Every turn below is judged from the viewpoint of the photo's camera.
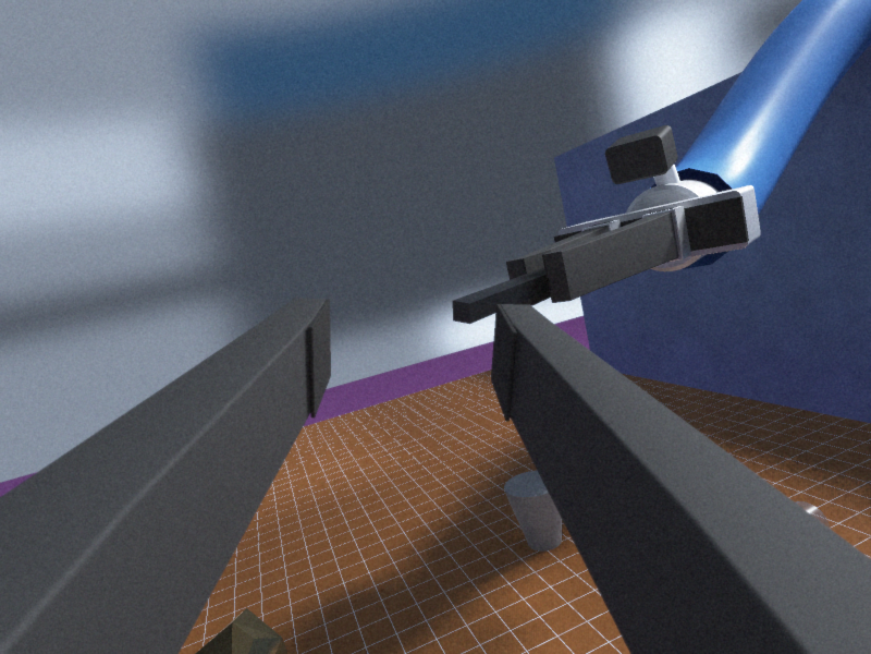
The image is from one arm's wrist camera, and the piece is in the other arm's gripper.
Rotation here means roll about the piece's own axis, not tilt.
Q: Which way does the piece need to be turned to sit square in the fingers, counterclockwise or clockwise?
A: Counterclockwise
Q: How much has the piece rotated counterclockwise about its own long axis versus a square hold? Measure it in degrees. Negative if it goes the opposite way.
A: -15
